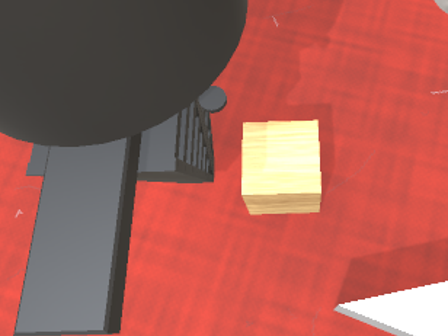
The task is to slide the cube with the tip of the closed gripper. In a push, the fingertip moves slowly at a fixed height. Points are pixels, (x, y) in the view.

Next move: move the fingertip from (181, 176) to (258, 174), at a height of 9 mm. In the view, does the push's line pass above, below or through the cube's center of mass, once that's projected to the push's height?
Through it

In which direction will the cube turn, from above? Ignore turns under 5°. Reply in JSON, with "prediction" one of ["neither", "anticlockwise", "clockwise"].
{"prediction": "neither"}
